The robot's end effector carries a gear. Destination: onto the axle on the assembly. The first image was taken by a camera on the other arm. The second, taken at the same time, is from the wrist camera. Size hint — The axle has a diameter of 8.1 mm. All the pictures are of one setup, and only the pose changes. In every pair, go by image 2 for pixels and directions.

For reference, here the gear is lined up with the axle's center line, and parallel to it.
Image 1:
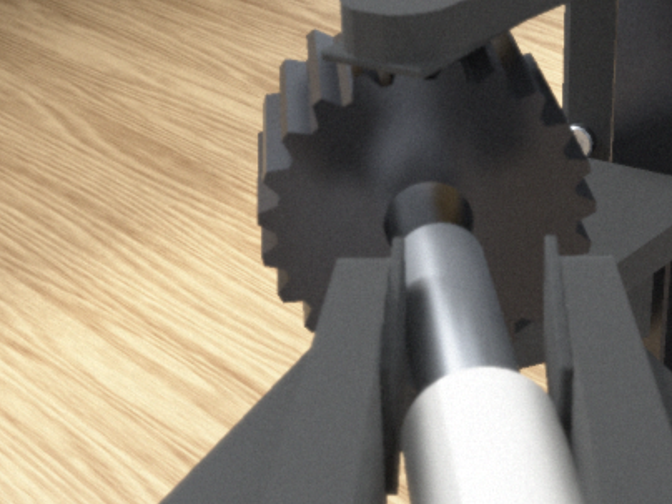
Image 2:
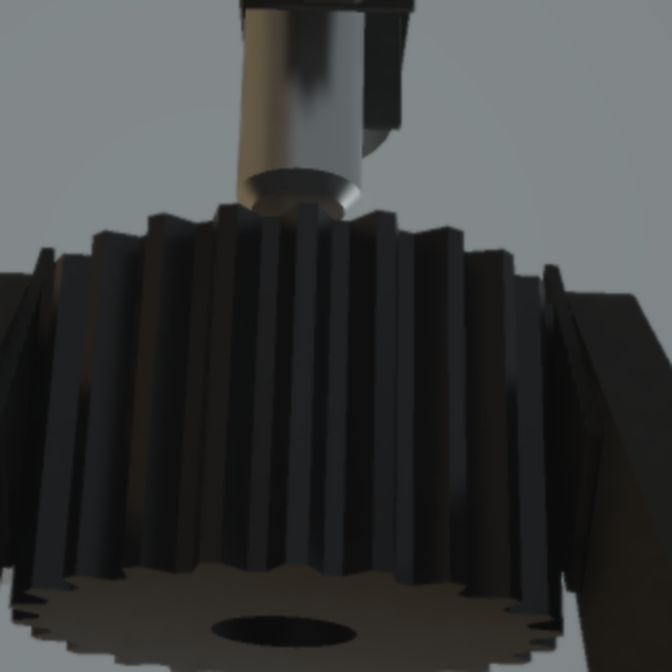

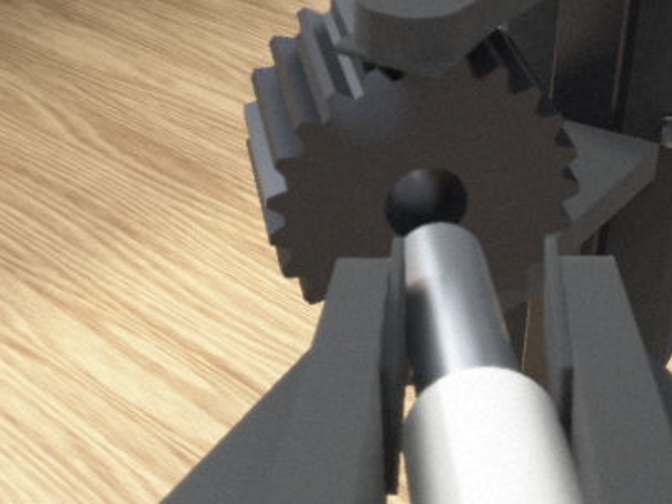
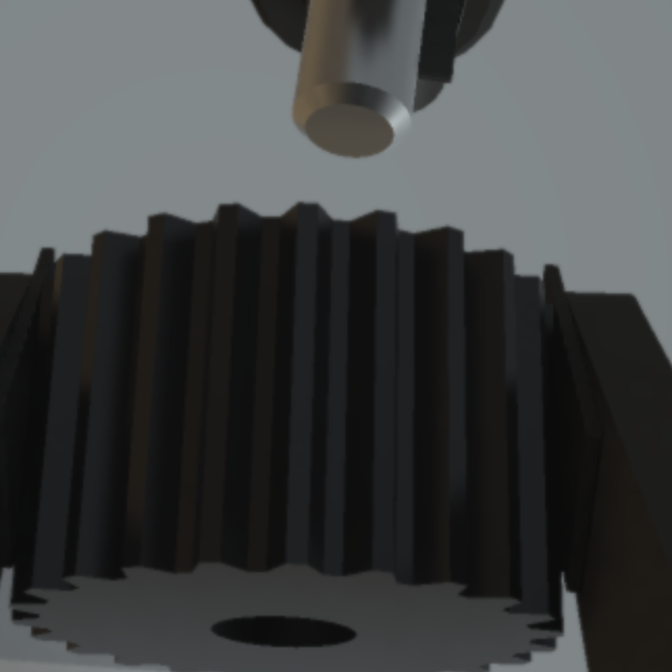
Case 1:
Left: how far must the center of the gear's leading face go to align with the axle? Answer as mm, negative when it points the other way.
-1.7
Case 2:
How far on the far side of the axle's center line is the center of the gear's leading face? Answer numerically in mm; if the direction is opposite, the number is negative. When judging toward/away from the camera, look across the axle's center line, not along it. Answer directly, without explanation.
-0.6
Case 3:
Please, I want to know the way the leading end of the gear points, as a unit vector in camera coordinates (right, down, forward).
[0.05, -0.92, 0.40]
